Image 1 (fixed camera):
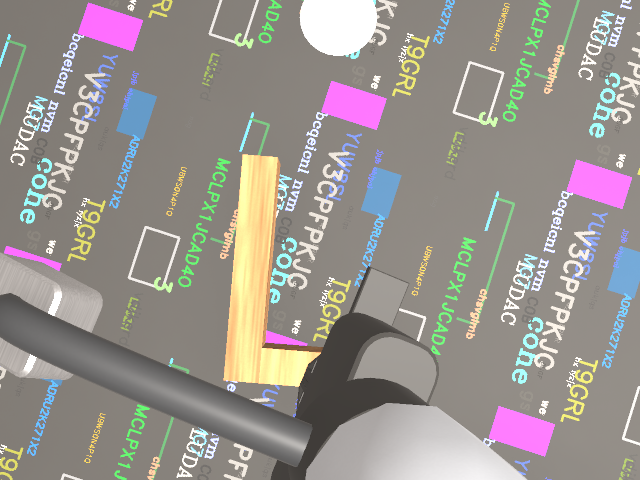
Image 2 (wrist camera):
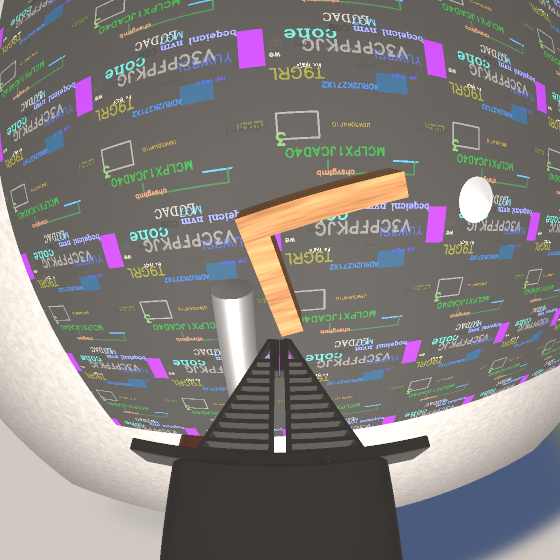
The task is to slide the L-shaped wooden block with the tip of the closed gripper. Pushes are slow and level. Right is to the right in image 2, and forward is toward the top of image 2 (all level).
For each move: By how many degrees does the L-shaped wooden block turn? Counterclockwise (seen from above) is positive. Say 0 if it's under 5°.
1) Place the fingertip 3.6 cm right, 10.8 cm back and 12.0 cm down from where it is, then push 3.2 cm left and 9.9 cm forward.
-14
